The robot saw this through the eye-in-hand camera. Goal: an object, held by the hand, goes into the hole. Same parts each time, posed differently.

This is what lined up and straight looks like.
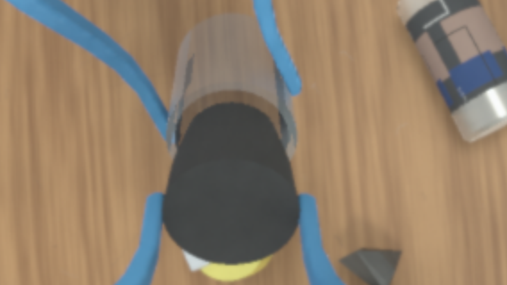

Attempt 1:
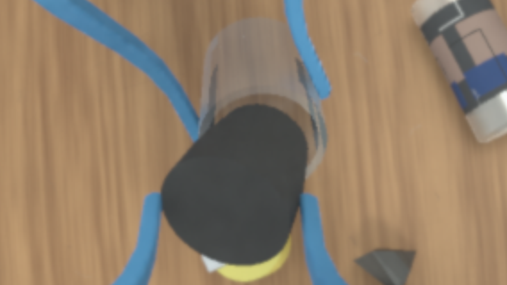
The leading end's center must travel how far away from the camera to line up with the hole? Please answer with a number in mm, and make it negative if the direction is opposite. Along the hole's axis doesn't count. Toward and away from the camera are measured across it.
2
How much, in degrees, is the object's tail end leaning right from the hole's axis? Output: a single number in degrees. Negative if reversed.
-19
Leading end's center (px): (263, 144)
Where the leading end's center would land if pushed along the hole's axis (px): (262, 135)

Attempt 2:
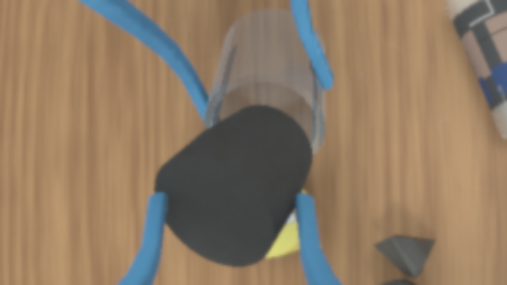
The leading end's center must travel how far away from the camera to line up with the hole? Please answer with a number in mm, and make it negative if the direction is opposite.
7
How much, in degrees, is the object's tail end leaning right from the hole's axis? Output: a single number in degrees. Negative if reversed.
-22
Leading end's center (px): (269, 145)
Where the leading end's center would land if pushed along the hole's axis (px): (274, 107)

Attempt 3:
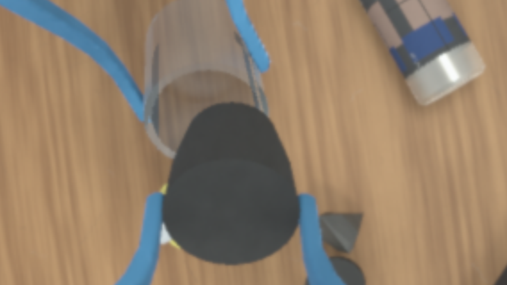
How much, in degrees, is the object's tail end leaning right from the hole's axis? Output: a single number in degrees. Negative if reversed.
-5
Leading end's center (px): (231, 141)
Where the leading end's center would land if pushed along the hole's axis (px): (227, 115)

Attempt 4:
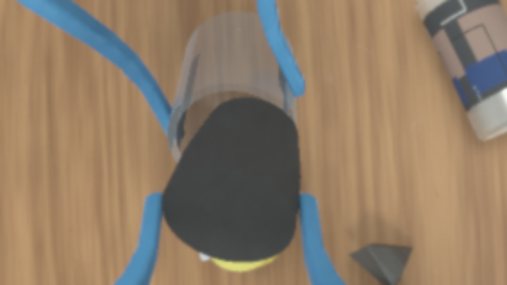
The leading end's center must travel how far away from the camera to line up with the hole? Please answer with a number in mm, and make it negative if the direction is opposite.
3
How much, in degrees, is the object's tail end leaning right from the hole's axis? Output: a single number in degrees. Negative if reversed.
-9
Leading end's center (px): (252, 135)
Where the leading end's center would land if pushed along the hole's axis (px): (252, 129)
